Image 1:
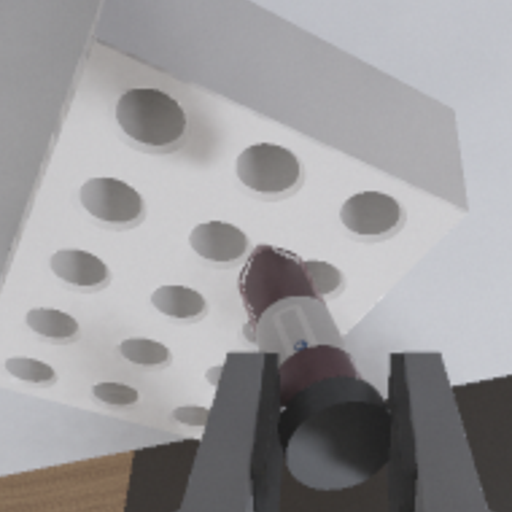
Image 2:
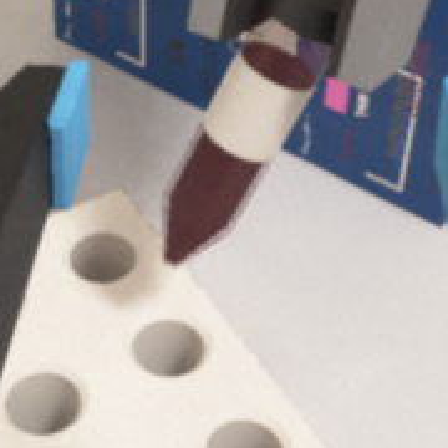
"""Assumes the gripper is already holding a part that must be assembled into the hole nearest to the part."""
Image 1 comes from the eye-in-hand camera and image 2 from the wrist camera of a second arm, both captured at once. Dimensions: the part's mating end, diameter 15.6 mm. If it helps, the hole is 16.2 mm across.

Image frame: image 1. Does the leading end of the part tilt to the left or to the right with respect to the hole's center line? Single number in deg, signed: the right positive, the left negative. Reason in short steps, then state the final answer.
Leading end at (261, 251)
50 mm back along its center line: (314, 378)
If it were straight, that would be at (247, 442)
The difference has a component of 59.8 px to the right
At about 5.35 px/mm, that's 59.8 / 5.35 = 11.2 mm
Its rear end leans asin(11.2 / 50) = 13° that way, so its leading end points to the left
Answer: -13
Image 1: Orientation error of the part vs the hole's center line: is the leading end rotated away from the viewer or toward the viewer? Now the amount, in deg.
21° away
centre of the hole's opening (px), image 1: (267, 173)
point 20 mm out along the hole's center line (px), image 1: (262, 231)
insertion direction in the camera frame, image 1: [0.00, -0.81, 0.58]
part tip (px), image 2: (170, 261)
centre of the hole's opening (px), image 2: (168, 342)
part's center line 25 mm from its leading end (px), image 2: (220, 170)
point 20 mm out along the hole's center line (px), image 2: (170, 281)
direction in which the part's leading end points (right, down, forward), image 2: [-0.37, 0.80, 0.48]
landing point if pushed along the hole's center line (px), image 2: (168, 343)
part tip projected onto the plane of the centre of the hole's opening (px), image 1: (267, 173)
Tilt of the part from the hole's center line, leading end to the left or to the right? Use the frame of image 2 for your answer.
left
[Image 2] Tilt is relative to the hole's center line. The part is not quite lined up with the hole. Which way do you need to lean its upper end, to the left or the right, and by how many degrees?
To the left, 22°
